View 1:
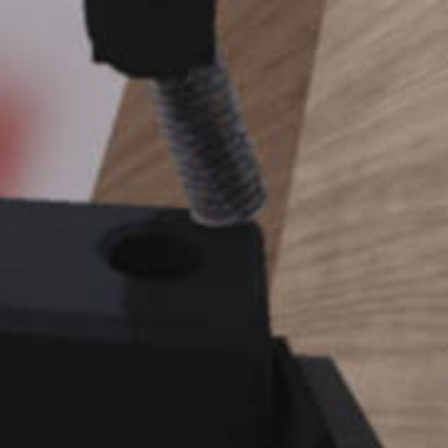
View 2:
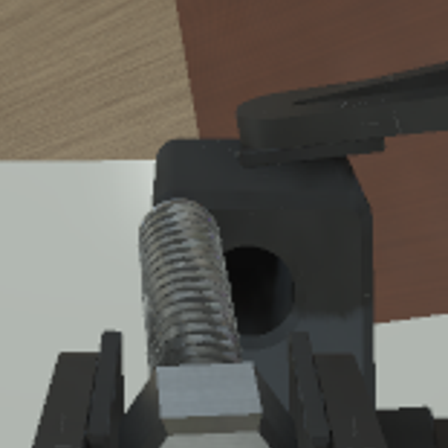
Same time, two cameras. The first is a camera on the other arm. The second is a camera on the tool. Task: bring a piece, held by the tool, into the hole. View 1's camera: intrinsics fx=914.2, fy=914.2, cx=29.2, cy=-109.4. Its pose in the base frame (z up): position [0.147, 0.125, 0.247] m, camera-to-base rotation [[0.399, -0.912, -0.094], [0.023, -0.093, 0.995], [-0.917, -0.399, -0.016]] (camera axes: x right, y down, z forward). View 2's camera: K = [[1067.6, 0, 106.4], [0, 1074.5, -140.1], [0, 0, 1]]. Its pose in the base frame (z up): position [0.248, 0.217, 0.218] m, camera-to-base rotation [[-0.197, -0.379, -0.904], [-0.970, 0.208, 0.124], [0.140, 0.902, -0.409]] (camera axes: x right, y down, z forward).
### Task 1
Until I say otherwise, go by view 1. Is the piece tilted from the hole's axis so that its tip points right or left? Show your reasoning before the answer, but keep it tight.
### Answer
Tip at (230, 205)
10 mm back along its center line: (206, 133)
If it were straight, that would be at (228, 128)
The difference has a component of 23.0 px left
At about 8.37 px/mm, that's 23.0 / 8.37 = 2.7 mm
Its rear end leans asin(2.7 / 10) = 16° that way, so its tip points right
=> Right
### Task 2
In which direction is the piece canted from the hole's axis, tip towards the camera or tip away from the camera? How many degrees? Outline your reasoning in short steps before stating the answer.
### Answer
If it were straight, the piece would be seen about 63° from end-on
It's seen about 59° from end-on
Its rear end leans 63 - 59 = 4° towards the camera, so its tip points away from the camera
=> 4° away
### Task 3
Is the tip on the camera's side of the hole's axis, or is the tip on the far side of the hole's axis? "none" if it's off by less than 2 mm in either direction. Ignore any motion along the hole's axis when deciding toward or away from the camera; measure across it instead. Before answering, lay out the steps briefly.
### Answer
View 1: tip at (230, 205), hole at (155, 248)
View 2: tip at (177, 231), hole at (249, 295)
Let g be the gap along the axis, d the offset away from view 1's camera, and s the offset to the right in view 1
s ≈ 8.9 mm
In view 1 it looks 5.1 mm out along the axis: 0.87 g + 0.48 d - 0.02 s = 5.1
In view 2 it looks -7.7 mm across the axis (right is positive): -1.0 d + 0.06 s = -7.7
Solving: g = 1.5 mm, d = 8.2 mm
=> Far side
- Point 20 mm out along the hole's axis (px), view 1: (151, 82)
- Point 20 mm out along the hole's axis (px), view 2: (260, 381)
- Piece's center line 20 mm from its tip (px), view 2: (194, 355)
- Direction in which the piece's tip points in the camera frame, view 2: [-0.03, -0.31, 0.95]
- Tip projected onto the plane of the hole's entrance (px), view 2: (177, 226)
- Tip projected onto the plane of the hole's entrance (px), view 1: (230, 216)
